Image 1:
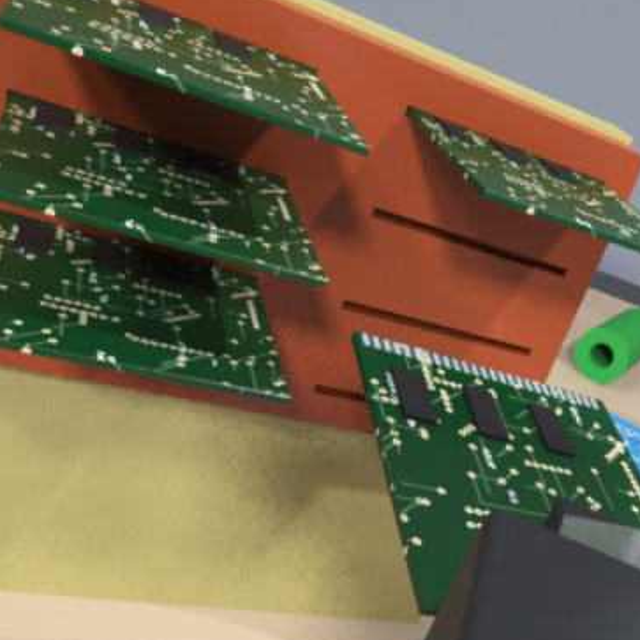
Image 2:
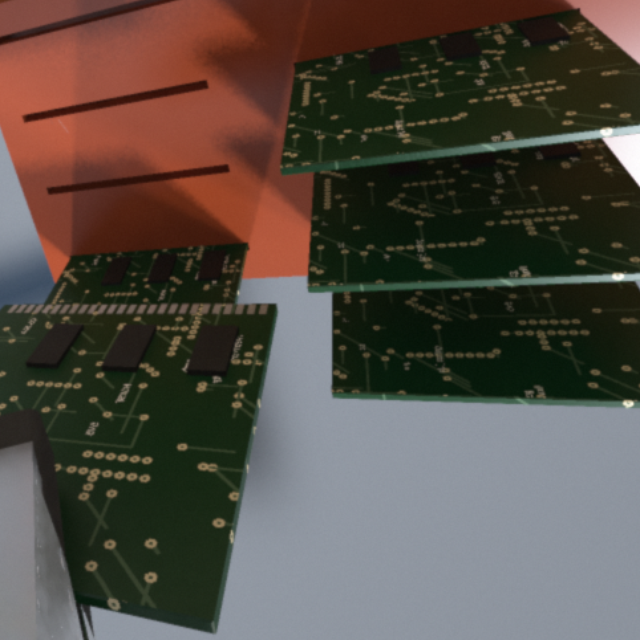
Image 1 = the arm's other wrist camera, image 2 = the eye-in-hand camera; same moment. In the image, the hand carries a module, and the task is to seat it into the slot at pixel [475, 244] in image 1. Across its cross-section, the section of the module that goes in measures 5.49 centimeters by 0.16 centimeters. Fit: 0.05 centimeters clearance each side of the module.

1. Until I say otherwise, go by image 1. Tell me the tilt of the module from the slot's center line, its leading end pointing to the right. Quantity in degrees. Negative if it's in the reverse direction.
3.8

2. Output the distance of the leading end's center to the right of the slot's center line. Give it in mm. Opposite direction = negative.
-19

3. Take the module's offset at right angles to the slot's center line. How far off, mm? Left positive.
19 mm

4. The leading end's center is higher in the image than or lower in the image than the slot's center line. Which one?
Higher

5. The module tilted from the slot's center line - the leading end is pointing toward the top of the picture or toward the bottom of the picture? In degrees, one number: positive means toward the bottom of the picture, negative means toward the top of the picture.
-7.3

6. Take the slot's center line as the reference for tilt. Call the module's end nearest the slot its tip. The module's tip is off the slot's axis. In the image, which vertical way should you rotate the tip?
Down

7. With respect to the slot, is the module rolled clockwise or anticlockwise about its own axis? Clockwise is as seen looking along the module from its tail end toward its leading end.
Clockwise

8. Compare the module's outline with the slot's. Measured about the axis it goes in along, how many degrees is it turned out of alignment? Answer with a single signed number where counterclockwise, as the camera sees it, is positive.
-2.1 degrees
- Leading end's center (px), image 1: (486, 371)
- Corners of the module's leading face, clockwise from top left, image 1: (357, 330), (598, 399), (594, 405), (354, 338)
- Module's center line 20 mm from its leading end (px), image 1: (512, 435)
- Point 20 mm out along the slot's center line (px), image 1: (498, 274)
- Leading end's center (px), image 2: (128, 307)
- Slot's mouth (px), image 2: (132, 180)
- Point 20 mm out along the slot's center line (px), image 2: (114, 213)
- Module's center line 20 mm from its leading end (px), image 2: (96, 362)
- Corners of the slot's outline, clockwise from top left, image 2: (46, 187), (228, 164), (230, 172), (48, 194)
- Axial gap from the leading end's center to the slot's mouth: 70 mm
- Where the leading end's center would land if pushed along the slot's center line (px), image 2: (190, 157)
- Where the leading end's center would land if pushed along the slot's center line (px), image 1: (403, 241)

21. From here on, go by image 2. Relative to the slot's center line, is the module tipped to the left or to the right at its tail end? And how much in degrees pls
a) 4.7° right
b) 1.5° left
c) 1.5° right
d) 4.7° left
d

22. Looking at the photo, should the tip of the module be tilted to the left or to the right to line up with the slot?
To the left.
